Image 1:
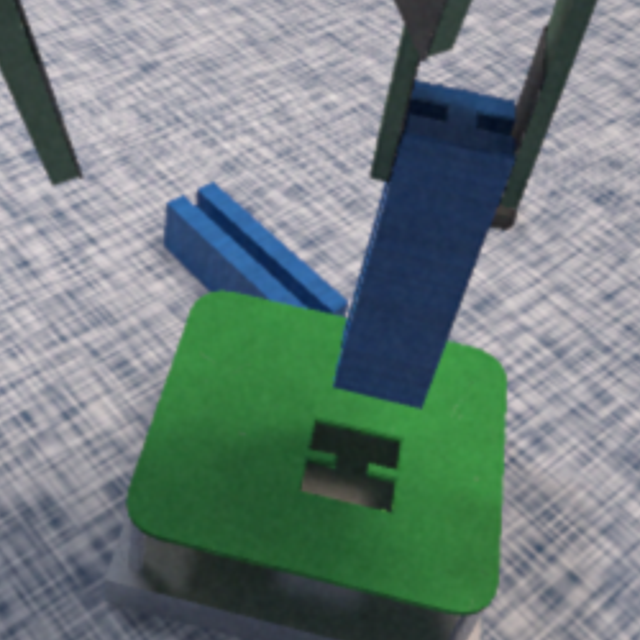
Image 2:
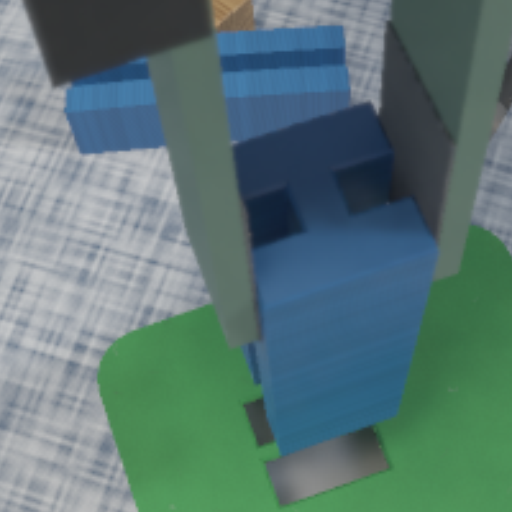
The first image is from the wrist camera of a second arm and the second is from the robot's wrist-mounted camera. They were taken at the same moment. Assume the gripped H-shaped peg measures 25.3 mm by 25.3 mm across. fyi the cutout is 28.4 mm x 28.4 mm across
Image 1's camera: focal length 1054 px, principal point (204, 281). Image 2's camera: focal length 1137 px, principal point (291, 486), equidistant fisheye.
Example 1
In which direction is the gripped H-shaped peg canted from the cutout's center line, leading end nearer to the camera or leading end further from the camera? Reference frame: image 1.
nearer
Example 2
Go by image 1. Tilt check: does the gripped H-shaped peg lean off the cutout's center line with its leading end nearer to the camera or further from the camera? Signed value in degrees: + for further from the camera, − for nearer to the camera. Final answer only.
-3
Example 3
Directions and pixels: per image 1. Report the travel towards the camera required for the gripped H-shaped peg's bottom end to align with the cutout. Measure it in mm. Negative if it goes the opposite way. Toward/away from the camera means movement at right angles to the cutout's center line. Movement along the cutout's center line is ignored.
+2
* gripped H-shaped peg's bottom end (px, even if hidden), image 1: (381, 368)
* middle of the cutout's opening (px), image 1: (352, 463)
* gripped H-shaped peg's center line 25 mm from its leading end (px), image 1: (401, 306)
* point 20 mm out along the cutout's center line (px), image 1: (364, 424)
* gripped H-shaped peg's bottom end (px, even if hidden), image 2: (318, 381)
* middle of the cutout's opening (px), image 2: (315, 433)
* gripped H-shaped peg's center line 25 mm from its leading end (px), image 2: (318, 343)
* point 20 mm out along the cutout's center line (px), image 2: (315, 407)
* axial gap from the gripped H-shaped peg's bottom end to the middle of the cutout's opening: 44 mm
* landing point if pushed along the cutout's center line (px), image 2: (318, 442)
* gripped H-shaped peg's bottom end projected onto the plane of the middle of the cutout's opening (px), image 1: (353, 457)
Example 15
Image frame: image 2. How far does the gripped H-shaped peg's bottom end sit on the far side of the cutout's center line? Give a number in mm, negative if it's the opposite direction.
-2
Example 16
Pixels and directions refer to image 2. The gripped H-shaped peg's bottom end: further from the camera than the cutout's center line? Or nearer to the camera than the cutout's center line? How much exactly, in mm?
2 mm nearer
